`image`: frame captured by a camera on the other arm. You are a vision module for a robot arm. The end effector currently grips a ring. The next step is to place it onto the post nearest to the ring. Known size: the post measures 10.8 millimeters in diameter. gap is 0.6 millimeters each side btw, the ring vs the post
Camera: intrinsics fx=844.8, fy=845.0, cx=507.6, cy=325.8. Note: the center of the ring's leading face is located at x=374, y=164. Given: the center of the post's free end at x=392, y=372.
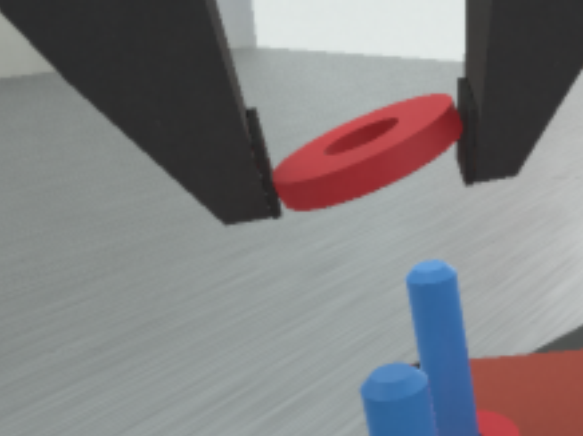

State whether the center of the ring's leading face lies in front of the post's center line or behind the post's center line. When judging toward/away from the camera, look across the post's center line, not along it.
behind

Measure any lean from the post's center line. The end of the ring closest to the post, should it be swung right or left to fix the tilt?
It should be swung left.

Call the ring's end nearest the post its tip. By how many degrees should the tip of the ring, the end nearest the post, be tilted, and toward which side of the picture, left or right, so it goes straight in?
15° to the left
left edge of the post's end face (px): x=370, y=376
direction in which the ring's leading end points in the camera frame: [0.36, 0.82, 0.45]
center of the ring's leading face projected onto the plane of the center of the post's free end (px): x=406, y=351
